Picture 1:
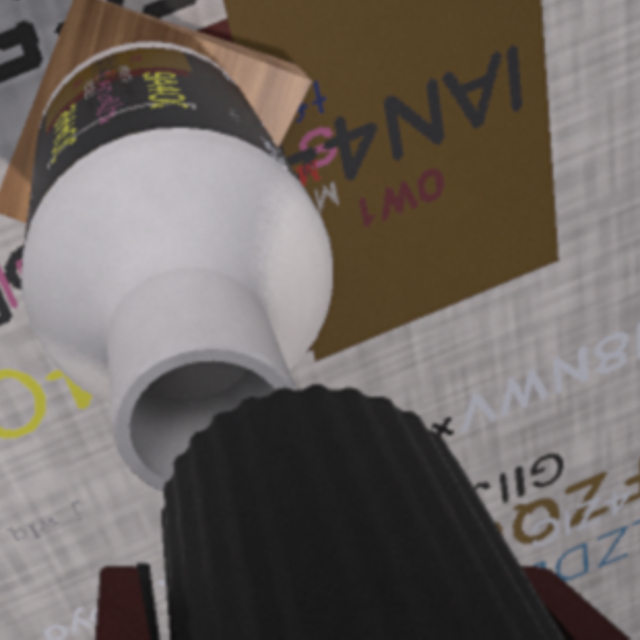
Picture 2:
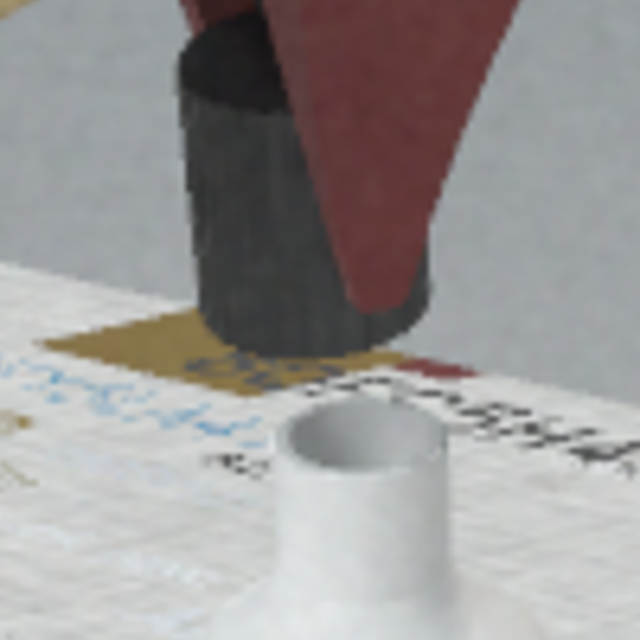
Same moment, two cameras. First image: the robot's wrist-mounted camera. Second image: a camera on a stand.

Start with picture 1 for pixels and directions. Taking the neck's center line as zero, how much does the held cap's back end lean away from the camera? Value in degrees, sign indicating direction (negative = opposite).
-4
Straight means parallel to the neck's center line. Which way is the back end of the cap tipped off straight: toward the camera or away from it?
The back end is tipped toward the camera.
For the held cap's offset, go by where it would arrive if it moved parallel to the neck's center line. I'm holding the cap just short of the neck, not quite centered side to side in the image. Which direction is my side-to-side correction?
Leftward.
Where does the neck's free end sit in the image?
[207, 427]
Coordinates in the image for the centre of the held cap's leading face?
[311, 515]
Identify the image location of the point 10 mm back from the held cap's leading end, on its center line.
[344, 620]
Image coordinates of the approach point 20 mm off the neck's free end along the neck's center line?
[248, 610]
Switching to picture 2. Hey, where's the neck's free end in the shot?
[360, 435]
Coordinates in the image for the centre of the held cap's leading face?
[315, 302]
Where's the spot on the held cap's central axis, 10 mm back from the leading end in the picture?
[307, 216]
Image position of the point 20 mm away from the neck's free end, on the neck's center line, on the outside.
[352, 259]
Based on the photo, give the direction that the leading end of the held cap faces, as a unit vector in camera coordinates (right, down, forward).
[0.09, 0.85, 0.52]
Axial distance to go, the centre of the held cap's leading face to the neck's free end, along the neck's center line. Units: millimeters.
12.8 mm
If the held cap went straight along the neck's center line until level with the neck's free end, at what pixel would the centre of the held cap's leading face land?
[320, 414]
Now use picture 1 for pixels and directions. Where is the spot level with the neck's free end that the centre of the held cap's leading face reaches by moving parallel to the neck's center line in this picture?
[275, 411]
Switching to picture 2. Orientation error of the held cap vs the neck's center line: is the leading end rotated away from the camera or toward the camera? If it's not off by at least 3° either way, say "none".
away
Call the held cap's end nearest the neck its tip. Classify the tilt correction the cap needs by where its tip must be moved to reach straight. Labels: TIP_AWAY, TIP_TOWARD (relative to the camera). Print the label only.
TIP_TOWARD
